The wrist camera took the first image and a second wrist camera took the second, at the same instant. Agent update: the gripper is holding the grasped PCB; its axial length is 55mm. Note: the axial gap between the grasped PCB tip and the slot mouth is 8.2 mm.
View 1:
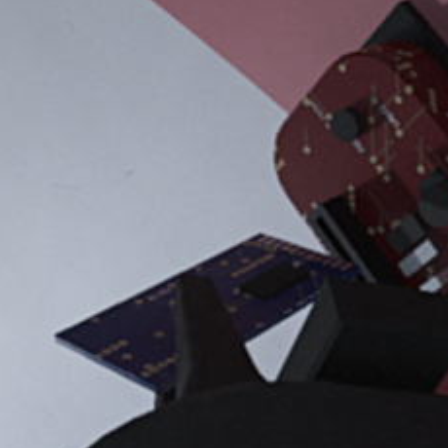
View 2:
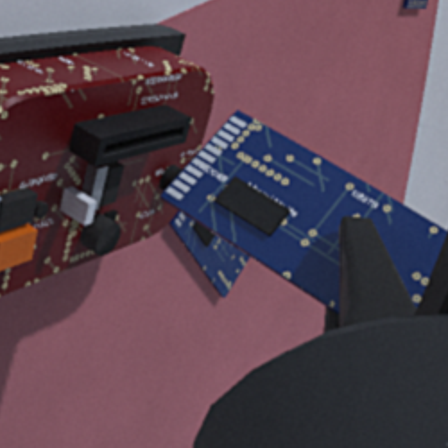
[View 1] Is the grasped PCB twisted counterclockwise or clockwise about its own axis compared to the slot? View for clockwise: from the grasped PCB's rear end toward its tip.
counterclockwise
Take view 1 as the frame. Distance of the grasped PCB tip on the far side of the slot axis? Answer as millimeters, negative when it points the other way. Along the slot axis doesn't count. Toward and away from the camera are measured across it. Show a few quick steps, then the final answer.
View 1: tip at (309, 251), slot at (353, 269)
View 2: tip at (199, 153), slot at (146, 140)
Let g be the gap along the axis, d the offset away from view 1's camera, and s the offset downward in view 1
s ≈ -7.2 mm
In view 1 it looks 5.9 mm out along the axis: 0.67 g + 0.74 d + 0.02 s = 5.9
In view 2 it looks 10.5 mm out along the axis: 0.85 g - 0.15 d - 0.5 s = 10.5
Solving: g = 8.2 mm, d = 0.7 mm
Answer: 0.7
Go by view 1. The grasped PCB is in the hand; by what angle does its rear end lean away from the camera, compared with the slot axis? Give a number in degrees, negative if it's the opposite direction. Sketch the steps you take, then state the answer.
If it were straight, the grasped PCB would be seen about 44° from end-on
It's seen about 42° from end-on
Its rear end leans 44 - 42 = 2° closer to the camera, so its tip points farther from the camera
Answer: -2
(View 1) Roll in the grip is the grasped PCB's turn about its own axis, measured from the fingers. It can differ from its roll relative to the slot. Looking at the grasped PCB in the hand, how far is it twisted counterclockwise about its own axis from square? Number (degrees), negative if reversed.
23
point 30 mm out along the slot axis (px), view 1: (257, 325)
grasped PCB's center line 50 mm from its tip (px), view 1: (126, 351)
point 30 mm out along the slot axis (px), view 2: (271, 208)
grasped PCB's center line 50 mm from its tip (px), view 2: (414, 284)
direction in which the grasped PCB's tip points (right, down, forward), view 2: [-0.74, -0.51, 0.43]
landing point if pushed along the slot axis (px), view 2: (168, 136)
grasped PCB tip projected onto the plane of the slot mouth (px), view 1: (333, 238)
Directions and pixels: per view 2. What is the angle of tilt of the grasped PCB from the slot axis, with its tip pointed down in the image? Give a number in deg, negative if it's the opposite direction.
-2
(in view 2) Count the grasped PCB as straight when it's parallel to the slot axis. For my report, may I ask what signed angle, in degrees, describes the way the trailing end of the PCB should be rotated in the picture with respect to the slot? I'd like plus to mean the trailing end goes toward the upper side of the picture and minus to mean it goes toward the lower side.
+2°
